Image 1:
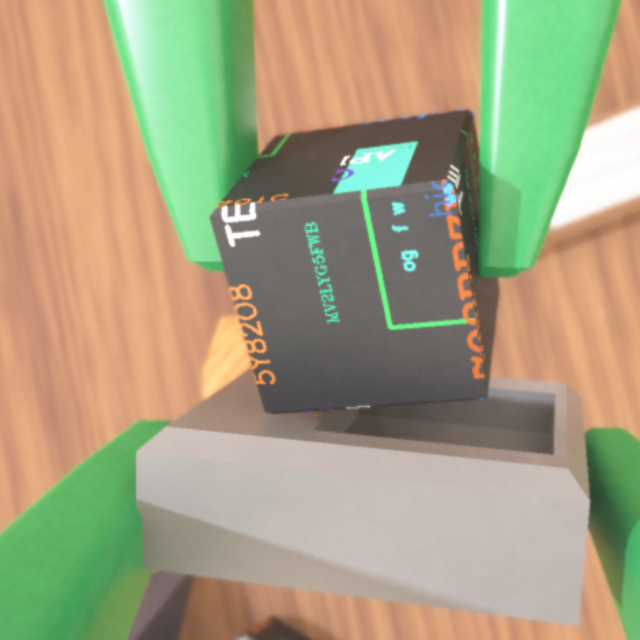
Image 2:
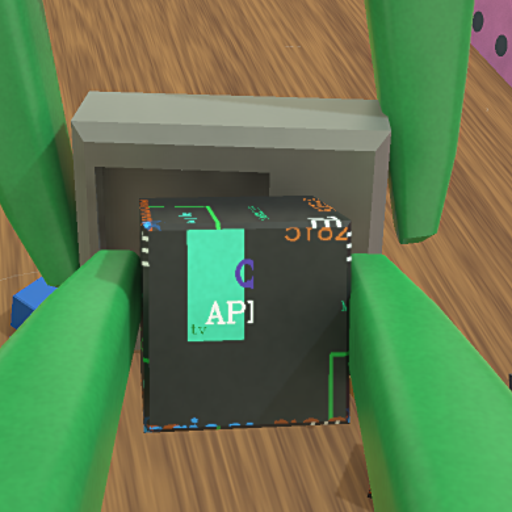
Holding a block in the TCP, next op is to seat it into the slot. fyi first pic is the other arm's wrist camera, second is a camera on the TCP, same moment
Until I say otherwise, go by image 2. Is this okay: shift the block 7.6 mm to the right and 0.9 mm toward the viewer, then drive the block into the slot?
Not yet. That move goes the wrong way. Tilt the block's back end 7 deg to the left and 20 deg away from the viewer, pivoting on its leading end. Shift the block 7.6 mm to the left and 0.9 mm toward the viewer. Then push it straight in.

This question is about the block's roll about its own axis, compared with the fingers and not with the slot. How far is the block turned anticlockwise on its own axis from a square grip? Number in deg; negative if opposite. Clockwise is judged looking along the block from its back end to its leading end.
1
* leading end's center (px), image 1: [391, 352]
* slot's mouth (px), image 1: [444, 410]
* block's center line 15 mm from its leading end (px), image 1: [369, 244]
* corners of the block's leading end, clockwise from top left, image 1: [318, 314], [495, 298], [482, 399], [273, 413]
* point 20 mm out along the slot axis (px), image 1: [454, 249]
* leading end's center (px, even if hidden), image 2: [226, 281]
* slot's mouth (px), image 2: [182, 247]
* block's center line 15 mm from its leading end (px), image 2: [238, 305]
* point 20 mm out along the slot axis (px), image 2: [166, 317]
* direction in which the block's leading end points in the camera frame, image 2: [-0.12, -0.07, 0.99]
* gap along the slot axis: 6.3 mm
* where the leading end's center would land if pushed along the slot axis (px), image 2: [229, 261]
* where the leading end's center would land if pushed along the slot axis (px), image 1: [389, 400]

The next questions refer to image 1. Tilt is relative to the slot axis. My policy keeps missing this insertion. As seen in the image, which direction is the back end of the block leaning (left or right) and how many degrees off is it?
Left, 12 degrees

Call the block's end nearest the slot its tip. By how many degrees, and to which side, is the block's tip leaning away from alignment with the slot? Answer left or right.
12 degrees, right

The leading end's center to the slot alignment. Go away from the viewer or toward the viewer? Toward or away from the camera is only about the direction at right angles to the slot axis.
toward
